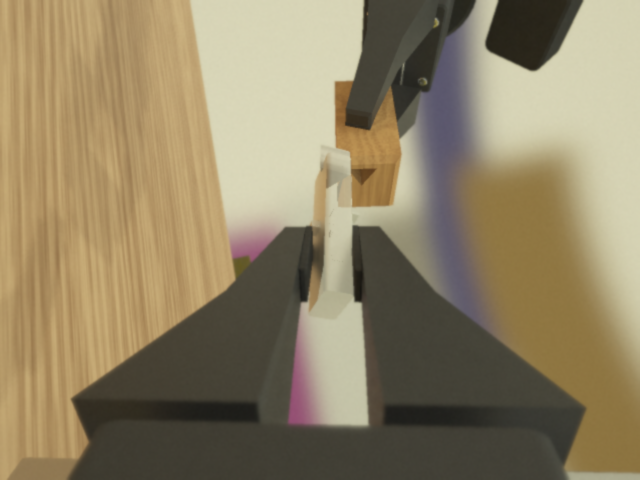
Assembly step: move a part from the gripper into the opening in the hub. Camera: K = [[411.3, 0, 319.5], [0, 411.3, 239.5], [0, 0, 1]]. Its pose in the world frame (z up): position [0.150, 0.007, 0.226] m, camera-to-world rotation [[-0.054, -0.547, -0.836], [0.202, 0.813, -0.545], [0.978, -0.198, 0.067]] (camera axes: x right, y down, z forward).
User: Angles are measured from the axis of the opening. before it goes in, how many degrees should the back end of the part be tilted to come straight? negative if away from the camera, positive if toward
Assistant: -2.8°
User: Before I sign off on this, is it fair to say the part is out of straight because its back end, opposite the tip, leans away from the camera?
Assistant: No
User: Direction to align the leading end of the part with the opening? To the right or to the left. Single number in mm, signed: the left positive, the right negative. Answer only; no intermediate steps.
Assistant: -10.8
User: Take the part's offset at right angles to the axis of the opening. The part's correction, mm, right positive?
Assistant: 10.8 mm
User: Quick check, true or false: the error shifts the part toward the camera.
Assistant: True
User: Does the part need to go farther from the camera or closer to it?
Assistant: Farther from the camera, by 15.3 mm.
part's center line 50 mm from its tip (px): (330, 269)
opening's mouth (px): (362, 174)
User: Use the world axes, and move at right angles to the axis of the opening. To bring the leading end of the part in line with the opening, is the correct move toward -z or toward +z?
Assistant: +z
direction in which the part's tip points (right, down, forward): [0.03, -0.81, 0.58]
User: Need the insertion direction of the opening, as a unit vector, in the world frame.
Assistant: [0.00, -0.98, 0.19]
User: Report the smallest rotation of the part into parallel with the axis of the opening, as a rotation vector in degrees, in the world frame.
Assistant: [2, 1, 3]
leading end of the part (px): (332, 153)
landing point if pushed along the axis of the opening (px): (332, 148)
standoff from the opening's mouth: 2.6 mm
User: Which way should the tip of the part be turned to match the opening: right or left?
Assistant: Left
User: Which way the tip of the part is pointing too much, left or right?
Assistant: It points too much to the right.
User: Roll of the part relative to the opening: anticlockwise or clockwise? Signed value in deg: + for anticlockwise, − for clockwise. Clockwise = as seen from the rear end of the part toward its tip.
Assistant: -20.0
